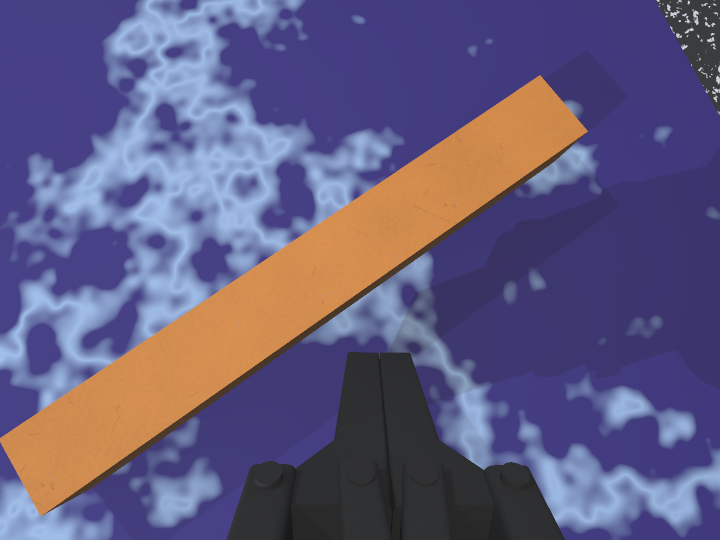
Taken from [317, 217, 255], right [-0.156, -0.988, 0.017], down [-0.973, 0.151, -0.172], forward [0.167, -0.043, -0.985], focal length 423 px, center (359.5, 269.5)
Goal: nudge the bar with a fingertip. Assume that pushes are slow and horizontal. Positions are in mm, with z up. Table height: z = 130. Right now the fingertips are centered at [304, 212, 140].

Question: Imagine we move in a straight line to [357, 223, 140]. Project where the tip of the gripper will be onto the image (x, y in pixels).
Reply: [308, 206]

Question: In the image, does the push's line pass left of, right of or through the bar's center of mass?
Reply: Right of it

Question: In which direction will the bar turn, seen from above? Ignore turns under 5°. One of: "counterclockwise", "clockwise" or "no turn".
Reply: counterclockwise
